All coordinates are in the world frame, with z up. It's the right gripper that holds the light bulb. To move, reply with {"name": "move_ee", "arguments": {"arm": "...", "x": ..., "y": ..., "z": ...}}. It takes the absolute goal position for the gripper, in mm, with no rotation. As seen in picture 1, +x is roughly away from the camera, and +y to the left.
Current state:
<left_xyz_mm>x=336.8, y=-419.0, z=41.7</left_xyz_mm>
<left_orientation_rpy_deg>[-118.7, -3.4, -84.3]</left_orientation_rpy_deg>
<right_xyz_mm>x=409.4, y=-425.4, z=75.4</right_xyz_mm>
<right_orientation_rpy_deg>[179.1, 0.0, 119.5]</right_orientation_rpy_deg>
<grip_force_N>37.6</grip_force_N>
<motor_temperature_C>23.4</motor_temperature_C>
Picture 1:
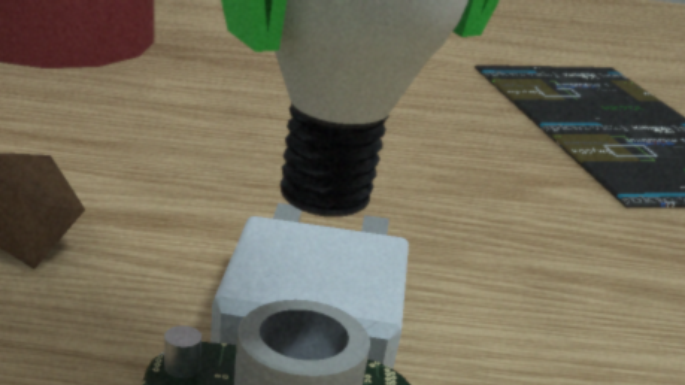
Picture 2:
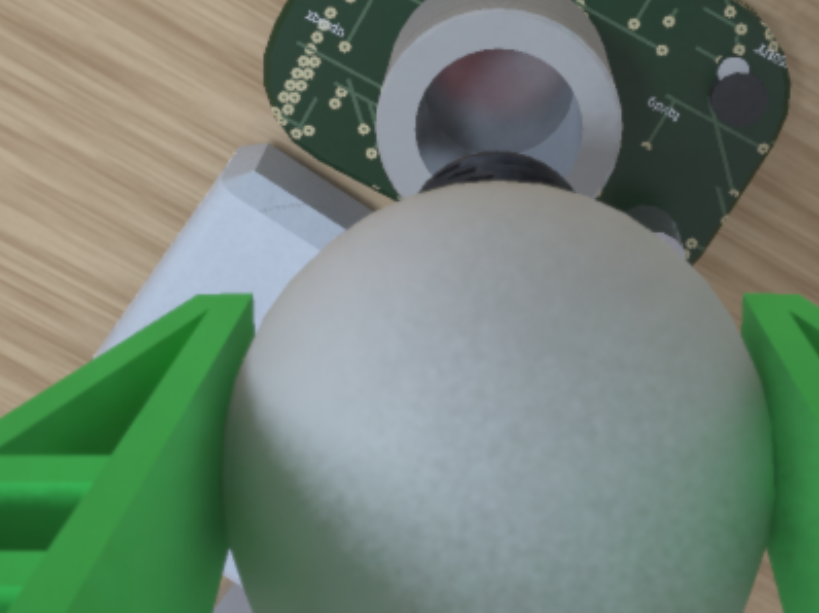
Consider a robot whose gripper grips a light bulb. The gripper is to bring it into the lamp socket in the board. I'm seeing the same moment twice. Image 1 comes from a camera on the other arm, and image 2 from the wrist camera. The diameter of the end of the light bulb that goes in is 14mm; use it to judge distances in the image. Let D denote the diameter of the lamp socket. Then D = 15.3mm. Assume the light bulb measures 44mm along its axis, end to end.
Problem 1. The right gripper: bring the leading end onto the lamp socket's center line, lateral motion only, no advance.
{"name": "move_ee", "arguments": {"arm": "right", "x": 409.5, "y": -425.1, "z": 75.4}}
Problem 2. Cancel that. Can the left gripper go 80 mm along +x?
{"name": "move_ee", "arguments": {"arm": "left", "x": 416.8, "y": -419.0, "z": 41.7}}
